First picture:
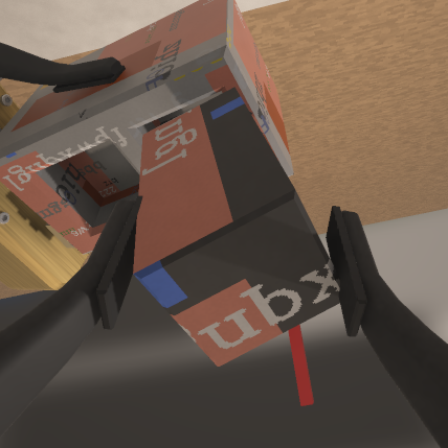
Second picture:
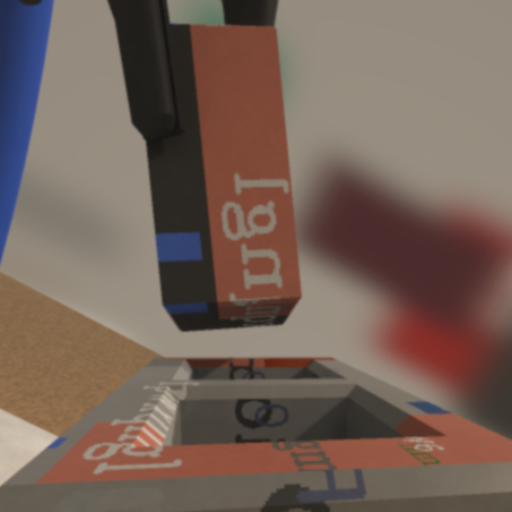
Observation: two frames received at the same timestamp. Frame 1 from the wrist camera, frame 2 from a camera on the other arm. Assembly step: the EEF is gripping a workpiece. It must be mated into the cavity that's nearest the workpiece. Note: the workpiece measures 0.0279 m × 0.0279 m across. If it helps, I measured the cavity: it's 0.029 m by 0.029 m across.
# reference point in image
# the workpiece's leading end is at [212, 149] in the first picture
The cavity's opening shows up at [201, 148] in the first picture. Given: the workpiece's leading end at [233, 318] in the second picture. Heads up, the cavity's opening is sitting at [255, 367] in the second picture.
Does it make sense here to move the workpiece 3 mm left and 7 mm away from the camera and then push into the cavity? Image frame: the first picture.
Not yet. Tilt the workpiece's tail end 8° left and 11° away from the camera, pivoting on its tip. Then make that move, and slide it straight in.
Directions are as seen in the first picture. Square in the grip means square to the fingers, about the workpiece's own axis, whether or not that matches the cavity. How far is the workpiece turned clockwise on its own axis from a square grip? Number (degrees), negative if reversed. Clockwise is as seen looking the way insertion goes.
-29
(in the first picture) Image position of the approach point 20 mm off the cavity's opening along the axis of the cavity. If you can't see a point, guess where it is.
[197, 189]
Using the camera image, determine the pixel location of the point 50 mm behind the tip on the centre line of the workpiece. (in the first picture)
[246, 265]
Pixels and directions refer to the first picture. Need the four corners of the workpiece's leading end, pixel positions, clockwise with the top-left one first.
[147, 134], [232, 90], [270, 163], [194, 203]
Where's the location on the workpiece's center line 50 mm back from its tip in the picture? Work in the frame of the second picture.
[212, 100]
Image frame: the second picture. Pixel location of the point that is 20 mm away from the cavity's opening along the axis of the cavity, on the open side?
[255, 274]
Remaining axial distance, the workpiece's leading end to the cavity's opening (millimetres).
10 mm
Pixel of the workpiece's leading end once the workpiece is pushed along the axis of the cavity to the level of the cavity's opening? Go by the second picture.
[234, 363]
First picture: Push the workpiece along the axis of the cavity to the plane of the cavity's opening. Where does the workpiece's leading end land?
[213, 130]
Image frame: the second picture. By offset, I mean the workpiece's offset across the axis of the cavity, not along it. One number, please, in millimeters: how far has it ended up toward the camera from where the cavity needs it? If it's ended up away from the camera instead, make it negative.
-7 mm
